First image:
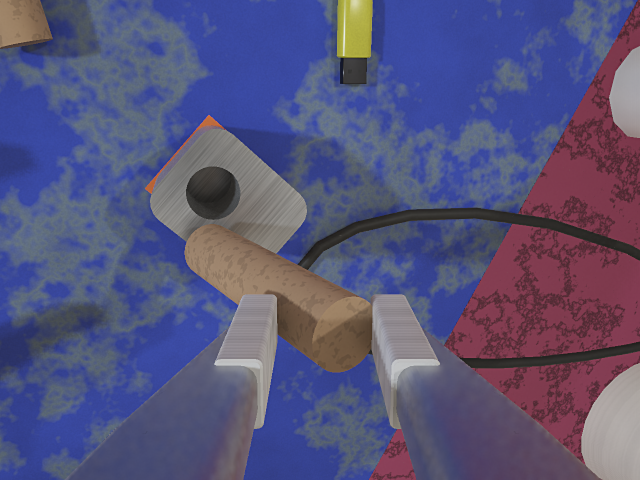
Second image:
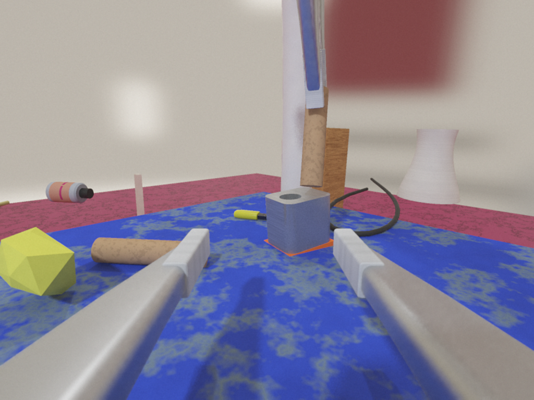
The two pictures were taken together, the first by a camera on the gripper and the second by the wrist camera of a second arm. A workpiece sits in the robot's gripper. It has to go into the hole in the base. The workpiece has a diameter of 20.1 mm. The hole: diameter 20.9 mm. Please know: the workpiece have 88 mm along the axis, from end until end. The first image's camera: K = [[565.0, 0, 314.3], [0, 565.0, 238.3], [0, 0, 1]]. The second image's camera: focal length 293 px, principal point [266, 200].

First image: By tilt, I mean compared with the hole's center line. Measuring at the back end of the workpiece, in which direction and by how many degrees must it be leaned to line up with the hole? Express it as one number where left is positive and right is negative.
+19°
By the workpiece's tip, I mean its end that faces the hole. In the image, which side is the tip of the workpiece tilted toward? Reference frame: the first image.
Left
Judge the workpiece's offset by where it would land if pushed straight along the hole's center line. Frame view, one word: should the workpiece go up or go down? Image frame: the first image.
up
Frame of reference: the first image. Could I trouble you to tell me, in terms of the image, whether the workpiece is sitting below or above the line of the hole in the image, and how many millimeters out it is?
Below, 19.9 mm
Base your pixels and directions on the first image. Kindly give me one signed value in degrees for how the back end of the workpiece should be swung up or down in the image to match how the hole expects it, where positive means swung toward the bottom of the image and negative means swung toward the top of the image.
-2°
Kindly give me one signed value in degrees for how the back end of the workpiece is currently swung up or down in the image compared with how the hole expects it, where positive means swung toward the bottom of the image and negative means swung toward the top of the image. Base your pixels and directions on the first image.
+2°
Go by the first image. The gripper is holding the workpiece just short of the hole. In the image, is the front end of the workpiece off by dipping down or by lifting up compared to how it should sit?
up
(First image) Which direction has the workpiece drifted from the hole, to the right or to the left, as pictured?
It has drifted to the left.
